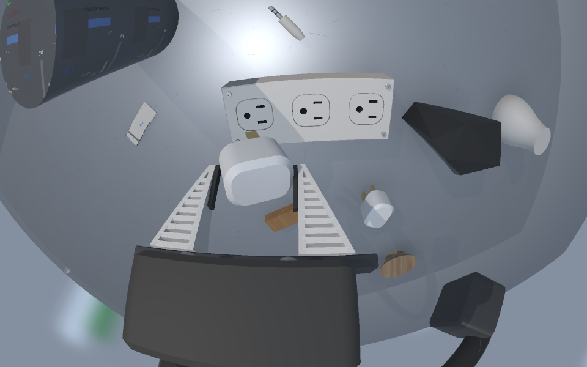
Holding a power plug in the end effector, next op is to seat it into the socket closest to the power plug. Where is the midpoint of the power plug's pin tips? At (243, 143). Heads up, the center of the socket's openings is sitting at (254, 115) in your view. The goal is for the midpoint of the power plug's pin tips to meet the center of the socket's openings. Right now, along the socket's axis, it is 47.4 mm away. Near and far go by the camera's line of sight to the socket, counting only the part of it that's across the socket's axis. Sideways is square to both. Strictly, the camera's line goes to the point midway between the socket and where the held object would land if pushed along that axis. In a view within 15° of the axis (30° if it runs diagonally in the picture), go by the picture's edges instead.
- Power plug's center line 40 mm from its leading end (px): (260, 181)
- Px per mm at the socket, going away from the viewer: 1.2
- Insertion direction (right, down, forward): [0.00, -0.59, 0.81]
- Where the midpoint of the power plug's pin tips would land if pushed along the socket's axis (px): (254, 116)
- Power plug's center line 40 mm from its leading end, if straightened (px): (227, 183)

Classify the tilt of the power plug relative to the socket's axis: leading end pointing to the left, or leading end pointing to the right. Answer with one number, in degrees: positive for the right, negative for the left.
-20

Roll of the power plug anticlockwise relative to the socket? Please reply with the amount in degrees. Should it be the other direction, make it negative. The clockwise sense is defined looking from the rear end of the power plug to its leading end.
-4

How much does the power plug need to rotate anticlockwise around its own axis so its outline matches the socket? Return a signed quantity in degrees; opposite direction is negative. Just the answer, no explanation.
4

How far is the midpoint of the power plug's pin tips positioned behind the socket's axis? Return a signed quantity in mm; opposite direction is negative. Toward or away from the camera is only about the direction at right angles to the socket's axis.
0.9
